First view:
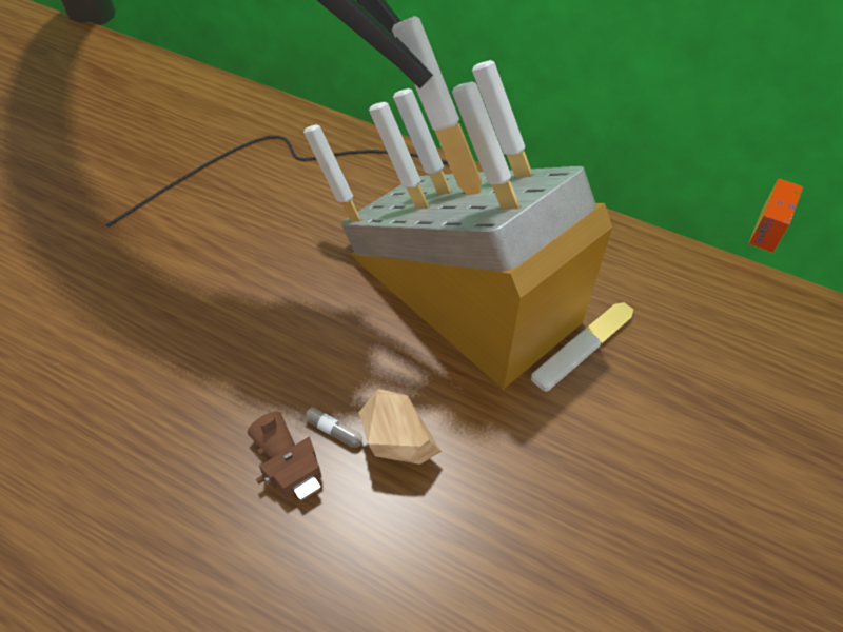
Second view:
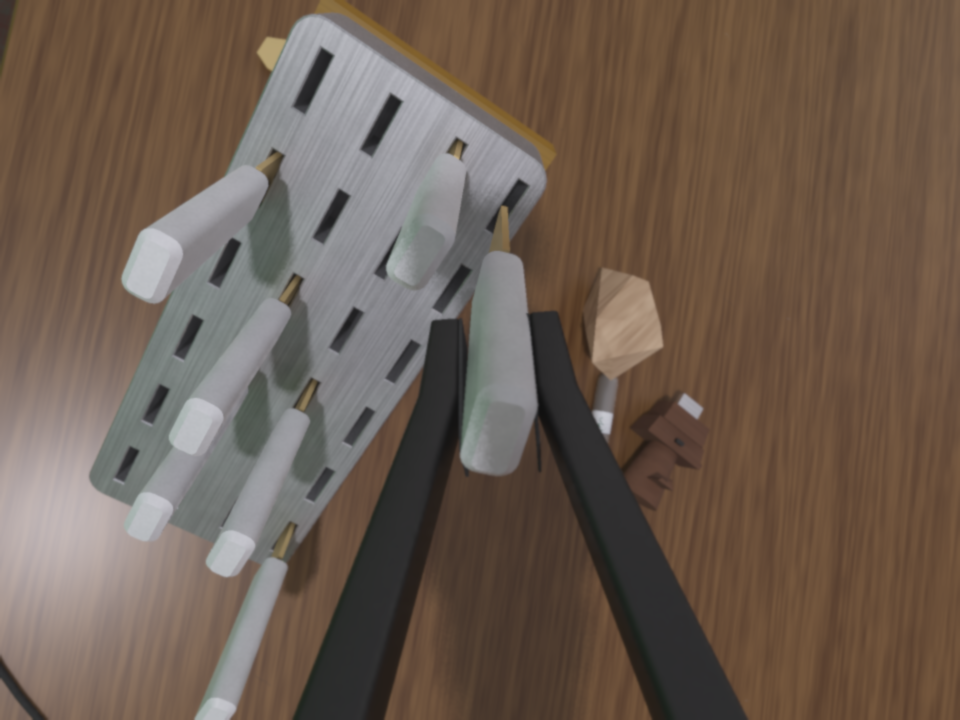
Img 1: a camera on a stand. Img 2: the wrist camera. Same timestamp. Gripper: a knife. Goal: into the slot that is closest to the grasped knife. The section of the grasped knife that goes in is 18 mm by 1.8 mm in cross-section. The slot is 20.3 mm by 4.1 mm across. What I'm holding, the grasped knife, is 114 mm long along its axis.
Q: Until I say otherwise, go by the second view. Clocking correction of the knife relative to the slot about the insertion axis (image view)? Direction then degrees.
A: CW 19 deg
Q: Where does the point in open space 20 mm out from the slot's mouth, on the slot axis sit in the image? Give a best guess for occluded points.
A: x=507, y=225
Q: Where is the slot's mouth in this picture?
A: x=506, y=208
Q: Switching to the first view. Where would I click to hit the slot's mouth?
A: x=484, y=224
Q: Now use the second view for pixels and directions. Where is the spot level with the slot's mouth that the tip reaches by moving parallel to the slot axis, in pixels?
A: x=496, y=208
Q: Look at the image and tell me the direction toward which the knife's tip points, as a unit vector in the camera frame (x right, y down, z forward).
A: [0.02, -0.47, 0.88]
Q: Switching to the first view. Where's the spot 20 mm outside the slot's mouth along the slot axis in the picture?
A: x=473, y=197
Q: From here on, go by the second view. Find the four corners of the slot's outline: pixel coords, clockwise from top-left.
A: x=518, y=179, x=528, y=186, x=495, y=235, x=485, y=229
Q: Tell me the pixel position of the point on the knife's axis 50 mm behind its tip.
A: x=497, y=288
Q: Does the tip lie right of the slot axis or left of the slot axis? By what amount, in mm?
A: Left, 3.4 mm
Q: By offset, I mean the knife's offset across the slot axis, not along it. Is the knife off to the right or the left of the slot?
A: It's off to the left.
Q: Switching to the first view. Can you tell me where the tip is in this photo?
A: x=474, y=194
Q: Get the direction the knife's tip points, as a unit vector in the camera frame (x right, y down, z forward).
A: [0.39, 0.83, 0.39]
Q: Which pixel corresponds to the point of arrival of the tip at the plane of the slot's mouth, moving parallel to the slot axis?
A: x=485, y=222
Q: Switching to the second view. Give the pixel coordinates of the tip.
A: x=496, y=227
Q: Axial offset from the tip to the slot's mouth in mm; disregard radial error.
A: 21.0 mm
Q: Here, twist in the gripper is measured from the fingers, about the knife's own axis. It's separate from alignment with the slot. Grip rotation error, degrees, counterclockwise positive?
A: -19°
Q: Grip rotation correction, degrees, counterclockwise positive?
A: +19°
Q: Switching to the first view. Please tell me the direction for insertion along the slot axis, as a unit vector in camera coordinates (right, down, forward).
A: [0.39, 0.83, 0.39]
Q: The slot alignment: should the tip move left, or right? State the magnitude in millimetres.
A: Left, 1.1 mm
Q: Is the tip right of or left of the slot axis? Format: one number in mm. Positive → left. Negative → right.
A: -1.1
